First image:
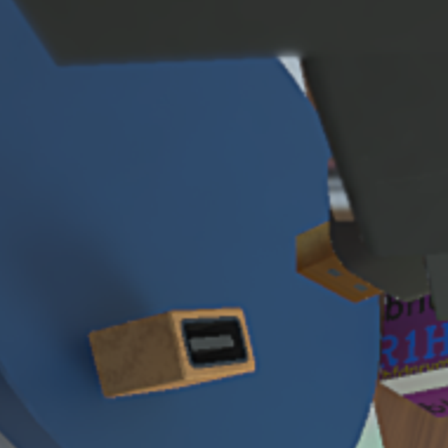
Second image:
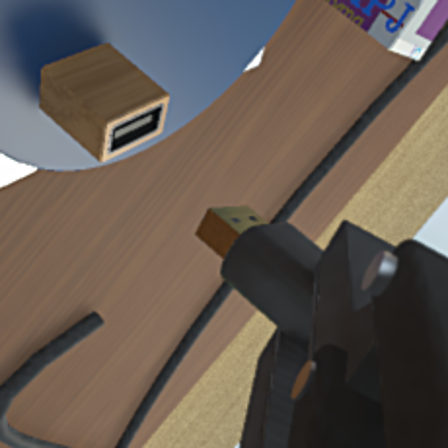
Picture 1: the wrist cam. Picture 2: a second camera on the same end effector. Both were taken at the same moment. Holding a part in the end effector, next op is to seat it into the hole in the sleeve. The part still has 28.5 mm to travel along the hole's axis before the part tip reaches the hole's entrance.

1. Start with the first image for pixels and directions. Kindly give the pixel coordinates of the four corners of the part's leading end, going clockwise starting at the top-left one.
[294, 234], [354, 269], [354, 304], [294, 272]
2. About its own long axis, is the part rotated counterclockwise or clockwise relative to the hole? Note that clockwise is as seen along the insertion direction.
clockwise
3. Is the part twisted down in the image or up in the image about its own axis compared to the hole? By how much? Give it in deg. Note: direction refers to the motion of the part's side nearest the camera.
up, 25.1°
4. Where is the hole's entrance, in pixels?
[215, 341]
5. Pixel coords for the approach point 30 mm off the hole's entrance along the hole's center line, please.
[370, 303]
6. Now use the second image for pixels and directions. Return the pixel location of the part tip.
[221, 219]
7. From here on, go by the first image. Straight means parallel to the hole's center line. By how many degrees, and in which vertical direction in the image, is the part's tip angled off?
6.1° down
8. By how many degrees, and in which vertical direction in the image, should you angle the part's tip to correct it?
6.1° up
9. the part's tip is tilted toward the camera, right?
no
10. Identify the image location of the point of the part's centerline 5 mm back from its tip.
[352, 259]
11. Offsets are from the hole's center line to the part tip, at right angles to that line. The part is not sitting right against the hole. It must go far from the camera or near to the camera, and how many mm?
Far from the camera, by 6.5 mm.
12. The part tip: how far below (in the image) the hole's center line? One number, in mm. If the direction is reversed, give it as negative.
-6.0
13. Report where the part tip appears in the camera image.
[325, 270]
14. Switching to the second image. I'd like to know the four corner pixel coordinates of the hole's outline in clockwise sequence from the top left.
[113, 127], [162, 105], [157, 129], [109, 153]
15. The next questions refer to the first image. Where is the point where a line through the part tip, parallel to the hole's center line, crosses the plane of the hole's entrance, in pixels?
[174, 311]
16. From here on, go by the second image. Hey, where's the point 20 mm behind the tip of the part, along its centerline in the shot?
[302, 288]
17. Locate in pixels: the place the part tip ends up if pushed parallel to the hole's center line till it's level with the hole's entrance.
[110, 122]
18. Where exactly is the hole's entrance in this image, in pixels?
[136, 128]
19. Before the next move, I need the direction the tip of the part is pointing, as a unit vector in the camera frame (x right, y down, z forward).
[-0.73, -0.61, 0.31]
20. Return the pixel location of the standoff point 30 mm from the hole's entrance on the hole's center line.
[247, 225]
